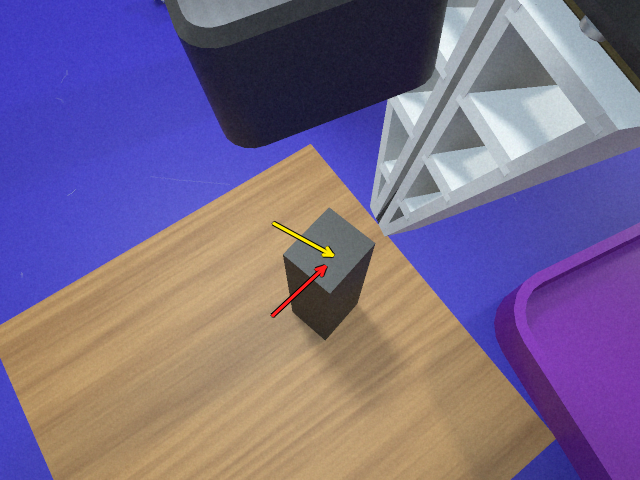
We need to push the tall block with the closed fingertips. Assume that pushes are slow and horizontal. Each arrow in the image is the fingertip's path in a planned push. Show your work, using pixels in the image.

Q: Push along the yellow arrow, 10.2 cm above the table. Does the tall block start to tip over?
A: Center of mass: (326, 283)
Path: (273, 223) to (332, 255)
The push is 10.2 cm up, and the edge of the base is 1.6 cm past the center of mass.
Tipping takes table friction over about 0.2, and most tables have more.
Answer: Yes.
